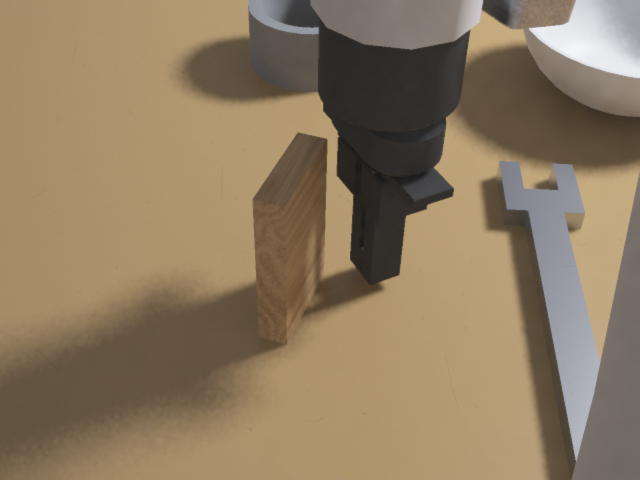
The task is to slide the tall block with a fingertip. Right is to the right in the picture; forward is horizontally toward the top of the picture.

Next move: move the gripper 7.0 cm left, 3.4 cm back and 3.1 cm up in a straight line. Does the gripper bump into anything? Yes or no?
Yes
